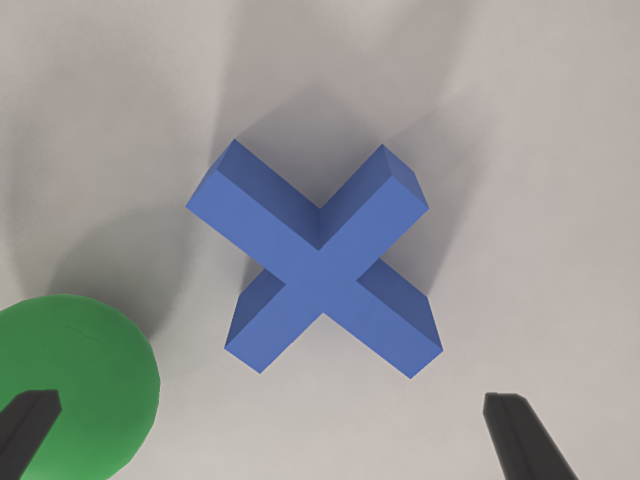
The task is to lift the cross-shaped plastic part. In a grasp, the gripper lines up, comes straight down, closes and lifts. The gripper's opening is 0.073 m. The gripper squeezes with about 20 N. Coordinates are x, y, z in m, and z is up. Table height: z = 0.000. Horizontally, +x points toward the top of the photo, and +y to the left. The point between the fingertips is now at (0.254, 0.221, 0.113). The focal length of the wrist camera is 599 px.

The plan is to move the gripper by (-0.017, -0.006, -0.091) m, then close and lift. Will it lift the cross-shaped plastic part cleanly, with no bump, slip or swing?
Yes

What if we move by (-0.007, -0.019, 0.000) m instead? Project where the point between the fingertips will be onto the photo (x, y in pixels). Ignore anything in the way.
(381, 431)

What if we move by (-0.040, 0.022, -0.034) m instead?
(200, 440)
